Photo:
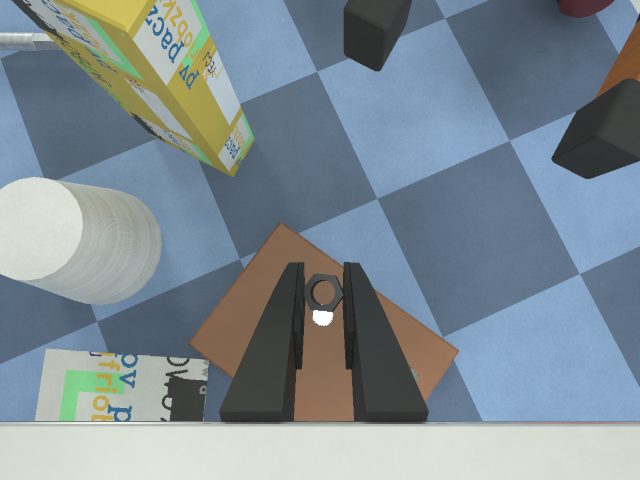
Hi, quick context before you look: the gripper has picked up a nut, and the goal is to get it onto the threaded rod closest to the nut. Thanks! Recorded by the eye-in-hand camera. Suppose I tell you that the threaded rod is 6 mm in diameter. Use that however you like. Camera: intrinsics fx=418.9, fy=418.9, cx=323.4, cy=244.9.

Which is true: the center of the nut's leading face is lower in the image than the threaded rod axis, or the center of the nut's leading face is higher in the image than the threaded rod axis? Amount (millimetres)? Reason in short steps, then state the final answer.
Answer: Leading end at (325, 292), threaded rod at (322, 315)
Gap along the axis ≈ 1.8 mm
Pushed straight on, it lands at (325, 293)
Its miss has a component of 22.2 px toward the top of the picture
Scale that way ≈ 3.65 px/mm
Offset = 22.2 / 3.65 = 6.1 mm
Final answer: Higher, 6.1 mm
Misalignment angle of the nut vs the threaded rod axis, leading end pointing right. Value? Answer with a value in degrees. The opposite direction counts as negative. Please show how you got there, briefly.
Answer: Leading end at (325, 292)
10 mm back along its center line: (319, 292)
If it were straight, that would be at (325, 292)
The difference has a component of 5.5 px left
At about 4.0 px/mm, that's 5.5 / 4.0 = 1.4 mm
Its back end leans asin(1.4 / 10) = 8° that way, so its leading end points right
Final answer: +8
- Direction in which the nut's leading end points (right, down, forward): [0.14, 0.13, 0.98]
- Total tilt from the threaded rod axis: 8°
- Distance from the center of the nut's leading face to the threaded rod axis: 6.1 mm
